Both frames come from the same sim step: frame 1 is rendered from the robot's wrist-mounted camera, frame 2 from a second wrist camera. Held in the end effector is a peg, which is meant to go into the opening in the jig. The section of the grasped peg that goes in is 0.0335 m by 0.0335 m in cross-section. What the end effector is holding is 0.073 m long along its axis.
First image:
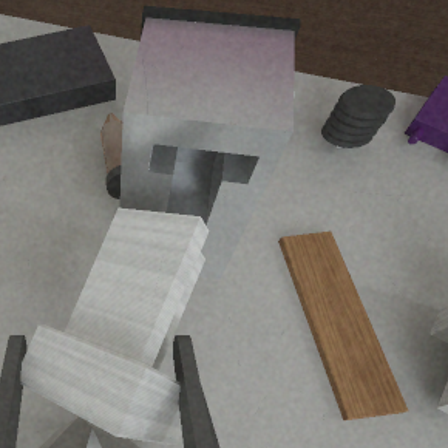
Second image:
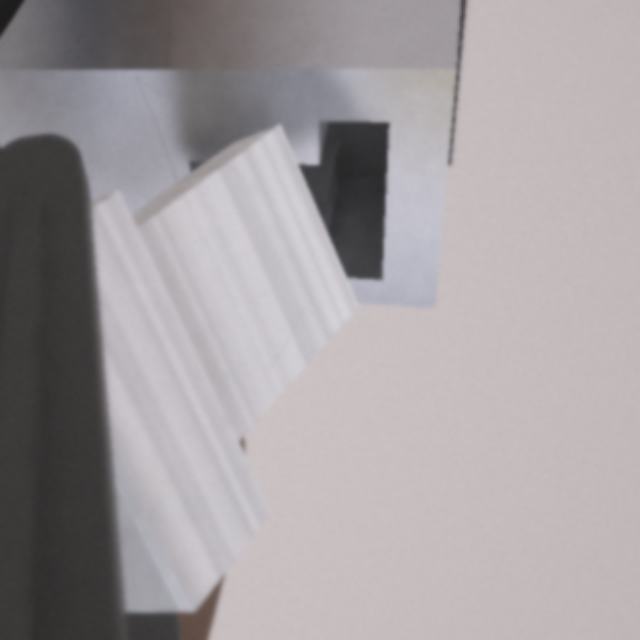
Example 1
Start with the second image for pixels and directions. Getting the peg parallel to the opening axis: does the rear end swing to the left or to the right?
Right
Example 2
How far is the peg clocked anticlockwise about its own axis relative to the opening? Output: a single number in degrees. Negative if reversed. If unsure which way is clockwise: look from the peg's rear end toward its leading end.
28
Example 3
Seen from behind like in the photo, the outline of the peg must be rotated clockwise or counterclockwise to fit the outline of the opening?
clockwise
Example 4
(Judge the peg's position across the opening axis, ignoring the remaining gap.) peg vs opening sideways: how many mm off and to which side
7 mm, left
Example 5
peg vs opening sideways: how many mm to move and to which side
7 mm, right
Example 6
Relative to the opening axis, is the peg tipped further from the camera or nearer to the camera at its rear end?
Nearer
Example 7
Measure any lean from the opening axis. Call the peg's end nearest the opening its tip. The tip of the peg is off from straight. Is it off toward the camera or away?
away
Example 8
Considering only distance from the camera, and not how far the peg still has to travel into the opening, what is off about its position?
It is too close to the camera
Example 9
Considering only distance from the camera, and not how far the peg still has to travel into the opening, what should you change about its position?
Move it farther from the camera
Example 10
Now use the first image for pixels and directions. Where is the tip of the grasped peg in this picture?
(174, 236)
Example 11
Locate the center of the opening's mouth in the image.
(194, 190)
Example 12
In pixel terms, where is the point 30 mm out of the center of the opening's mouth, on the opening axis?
(185, 255)
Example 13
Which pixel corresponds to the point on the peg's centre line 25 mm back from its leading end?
(148, 296)
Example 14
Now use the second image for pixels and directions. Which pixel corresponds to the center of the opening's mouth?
(286, 202)
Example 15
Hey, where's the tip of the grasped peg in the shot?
(239, 241)
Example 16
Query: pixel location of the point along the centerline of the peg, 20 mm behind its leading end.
(182, 289)
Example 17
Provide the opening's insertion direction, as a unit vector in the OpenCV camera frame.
[0.27, -0.69, 0.67]
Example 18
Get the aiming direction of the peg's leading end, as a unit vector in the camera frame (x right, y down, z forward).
[0.57, -0.45, 0.69]
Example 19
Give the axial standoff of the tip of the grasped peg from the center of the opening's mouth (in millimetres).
18
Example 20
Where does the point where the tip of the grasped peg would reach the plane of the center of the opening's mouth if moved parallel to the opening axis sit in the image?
(255, 181)
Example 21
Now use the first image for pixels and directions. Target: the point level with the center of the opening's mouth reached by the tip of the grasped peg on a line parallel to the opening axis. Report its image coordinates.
(179, 200)
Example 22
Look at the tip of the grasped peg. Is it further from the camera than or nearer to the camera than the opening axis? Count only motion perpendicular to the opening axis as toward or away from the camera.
Further
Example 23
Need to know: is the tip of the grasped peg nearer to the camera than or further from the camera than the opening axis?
Further
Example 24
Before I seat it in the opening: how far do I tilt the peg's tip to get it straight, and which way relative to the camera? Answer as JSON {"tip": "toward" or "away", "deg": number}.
{"tip": "away", "deg": 16}
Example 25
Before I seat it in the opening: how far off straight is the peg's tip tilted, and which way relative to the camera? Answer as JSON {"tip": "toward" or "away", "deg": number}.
{"tip": "toward", "deg": 16}
